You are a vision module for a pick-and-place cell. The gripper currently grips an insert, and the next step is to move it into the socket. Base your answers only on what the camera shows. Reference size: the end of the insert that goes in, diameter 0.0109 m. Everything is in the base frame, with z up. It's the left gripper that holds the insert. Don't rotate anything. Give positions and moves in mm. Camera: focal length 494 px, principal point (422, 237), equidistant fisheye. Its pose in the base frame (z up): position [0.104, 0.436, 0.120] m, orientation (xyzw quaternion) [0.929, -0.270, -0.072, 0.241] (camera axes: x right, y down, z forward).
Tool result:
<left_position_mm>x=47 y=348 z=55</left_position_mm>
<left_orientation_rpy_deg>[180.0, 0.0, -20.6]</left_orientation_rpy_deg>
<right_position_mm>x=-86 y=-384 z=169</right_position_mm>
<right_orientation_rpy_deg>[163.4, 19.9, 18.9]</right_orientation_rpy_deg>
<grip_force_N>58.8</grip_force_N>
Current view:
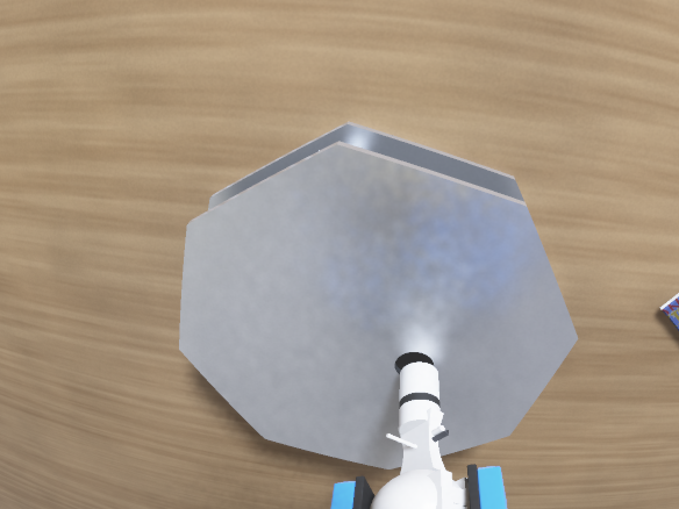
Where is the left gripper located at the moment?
x=47 y=348 z=55

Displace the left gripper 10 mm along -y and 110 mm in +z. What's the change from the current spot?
x=0 y=-10 z=110
